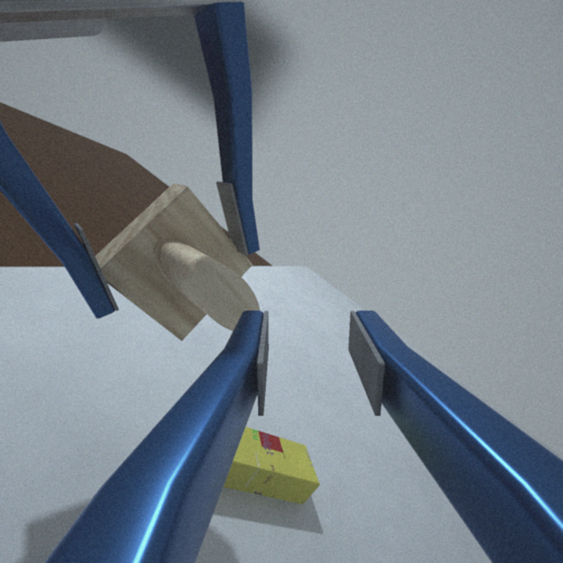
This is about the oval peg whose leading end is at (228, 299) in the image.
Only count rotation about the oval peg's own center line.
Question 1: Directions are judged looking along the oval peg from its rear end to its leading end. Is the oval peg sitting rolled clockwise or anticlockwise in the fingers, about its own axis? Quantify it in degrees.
clockwise, 25°

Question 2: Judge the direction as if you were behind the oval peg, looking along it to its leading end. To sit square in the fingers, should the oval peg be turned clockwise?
no
